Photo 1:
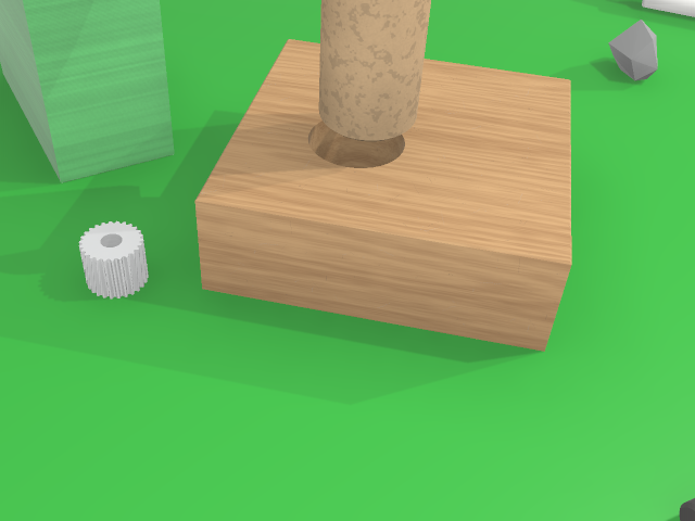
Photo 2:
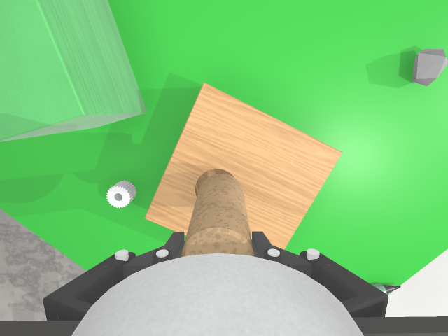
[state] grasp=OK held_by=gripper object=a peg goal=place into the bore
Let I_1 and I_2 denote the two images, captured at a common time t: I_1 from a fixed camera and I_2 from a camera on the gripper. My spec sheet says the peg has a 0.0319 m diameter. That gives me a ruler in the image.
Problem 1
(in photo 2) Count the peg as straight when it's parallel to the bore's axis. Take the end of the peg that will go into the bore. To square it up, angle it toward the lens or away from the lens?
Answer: Away from the lens
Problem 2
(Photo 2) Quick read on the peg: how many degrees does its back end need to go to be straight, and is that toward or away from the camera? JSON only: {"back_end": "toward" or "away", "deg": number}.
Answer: {"back_end": "toward", "deg": 4}
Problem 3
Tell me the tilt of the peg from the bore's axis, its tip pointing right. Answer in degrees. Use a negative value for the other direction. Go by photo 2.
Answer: 2
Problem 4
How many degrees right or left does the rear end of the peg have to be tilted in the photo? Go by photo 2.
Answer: 2° right.
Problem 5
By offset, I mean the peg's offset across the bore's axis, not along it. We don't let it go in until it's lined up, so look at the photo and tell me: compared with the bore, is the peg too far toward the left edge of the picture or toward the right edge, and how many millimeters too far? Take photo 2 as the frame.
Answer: Toward the right edge, 3.1 mm
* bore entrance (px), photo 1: [356, 140]
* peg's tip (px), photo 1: [367, 114]
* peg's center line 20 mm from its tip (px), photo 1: [371, 60]
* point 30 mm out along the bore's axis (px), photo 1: [362, 57]
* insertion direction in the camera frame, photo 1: [-0.06, 0.75, 0.66]
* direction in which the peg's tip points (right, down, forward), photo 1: [-0.04, 0.70, 0.71]
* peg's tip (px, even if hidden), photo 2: [221, 194]
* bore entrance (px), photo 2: [216, 189]
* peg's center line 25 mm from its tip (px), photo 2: [220, 210]
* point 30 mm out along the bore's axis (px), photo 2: [216, 204]
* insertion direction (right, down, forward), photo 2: [-0.02, -0.25, 0.97]
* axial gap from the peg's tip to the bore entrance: 9.7 mm
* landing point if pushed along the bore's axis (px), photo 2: [221, 189]
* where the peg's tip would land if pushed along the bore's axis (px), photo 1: [365, 139]
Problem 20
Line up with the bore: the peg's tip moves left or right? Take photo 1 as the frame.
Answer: left
